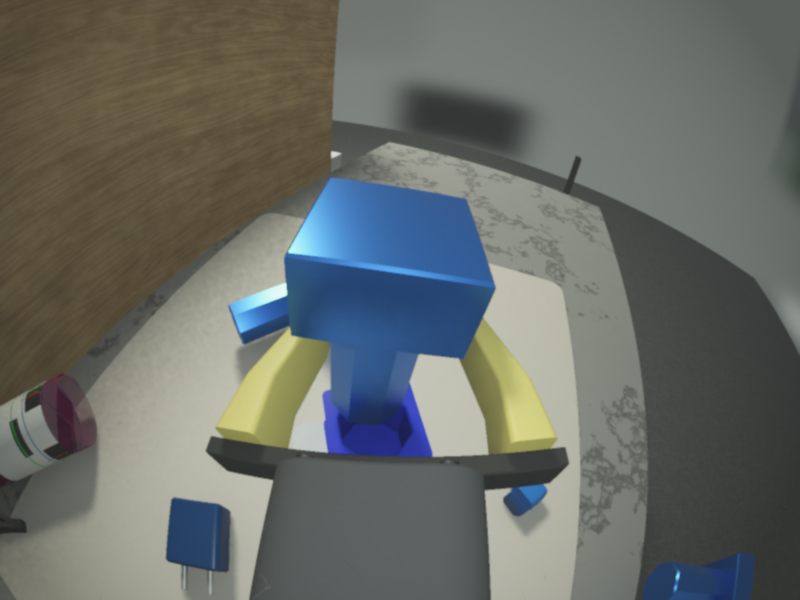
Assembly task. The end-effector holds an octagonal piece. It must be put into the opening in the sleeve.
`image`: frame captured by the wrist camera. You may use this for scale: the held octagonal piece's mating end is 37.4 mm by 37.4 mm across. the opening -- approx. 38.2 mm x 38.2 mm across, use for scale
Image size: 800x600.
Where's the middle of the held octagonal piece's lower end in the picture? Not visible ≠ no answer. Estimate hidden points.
[366, 395]
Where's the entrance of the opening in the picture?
[375, 424]
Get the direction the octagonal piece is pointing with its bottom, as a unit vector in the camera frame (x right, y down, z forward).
[-0.14, 0.74, 0.66]
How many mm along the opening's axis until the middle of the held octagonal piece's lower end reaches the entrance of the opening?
7 mm
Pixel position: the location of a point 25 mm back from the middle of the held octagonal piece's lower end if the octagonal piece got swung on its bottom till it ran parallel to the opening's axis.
[368, 369]
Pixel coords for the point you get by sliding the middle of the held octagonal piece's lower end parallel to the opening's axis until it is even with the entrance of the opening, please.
[365, 401]
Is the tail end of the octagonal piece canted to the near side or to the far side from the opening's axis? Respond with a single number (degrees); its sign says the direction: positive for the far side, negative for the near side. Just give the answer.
1
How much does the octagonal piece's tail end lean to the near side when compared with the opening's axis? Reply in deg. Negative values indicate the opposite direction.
-1
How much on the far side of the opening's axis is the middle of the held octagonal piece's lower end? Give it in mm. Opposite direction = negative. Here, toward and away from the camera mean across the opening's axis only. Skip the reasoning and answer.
14
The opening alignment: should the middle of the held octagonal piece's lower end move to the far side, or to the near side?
near side
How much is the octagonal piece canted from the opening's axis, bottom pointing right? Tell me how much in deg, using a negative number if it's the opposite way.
-3
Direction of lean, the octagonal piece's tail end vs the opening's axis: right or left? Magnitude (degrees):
3° right
